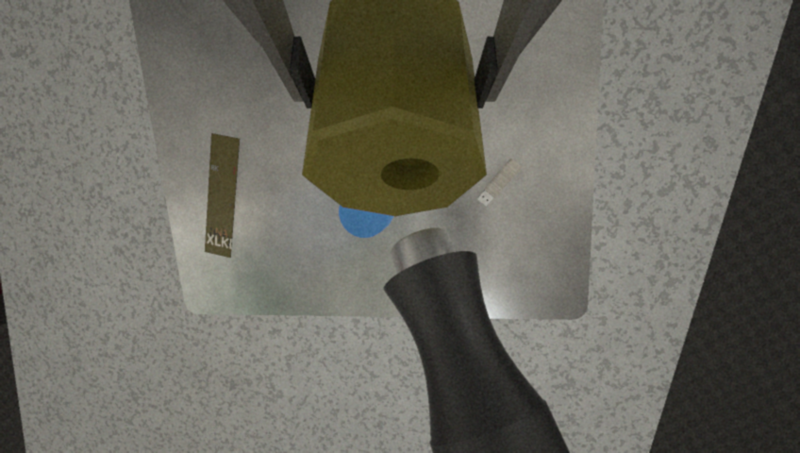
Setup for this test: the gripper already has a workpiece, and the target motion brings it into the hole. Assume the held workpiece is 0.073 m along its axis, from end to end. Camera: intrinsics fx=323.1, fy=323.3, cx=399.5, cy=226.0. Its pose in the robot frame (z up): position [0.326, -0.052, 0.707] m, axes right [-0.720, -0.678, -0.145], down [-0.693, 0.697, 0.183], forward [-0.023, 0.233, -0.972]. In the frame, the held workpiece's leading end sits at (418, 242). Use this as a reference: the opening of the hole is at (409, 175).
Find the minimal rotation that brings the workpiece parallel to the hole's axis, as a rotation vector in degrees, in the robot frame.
[-8, 7, -15]
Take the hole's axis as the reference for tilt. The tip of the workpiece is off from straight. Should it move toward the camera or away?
toward
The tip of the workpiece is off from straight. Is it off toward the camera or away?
away
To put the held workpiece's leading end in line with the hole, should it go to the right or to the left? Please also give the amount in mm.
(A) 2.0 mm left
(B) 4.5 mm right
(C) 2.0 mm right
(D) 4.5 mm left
A
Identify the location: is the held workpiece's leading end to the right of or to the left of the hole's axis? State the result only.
Right
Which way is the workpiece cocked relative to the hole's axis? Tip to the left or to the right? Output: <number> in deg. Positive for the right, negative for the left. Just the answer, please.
-18
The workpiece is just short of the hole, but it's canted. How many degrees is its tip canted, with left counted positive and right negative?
+18°
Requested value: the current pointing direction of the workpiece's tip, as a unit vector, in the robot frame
[0.80, -0.28, -0.53]
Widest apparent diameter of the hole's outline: 59 px
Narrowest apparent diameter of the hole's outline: 32 px
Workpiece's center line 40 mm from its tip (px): (485, 418)
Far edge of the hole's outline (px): (410, 190)
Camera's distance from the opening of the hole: 9.0 cm
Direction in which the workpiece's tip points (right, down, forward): [-0.31, -0.85, 0.43]
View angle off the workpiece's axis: 69°
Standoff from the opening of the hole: 19.8 mm
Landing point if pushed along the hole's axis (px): (417, 175)
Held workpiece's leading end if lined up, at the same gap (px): (410, 242)
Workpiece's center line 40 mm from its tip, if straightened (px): (423, 428)
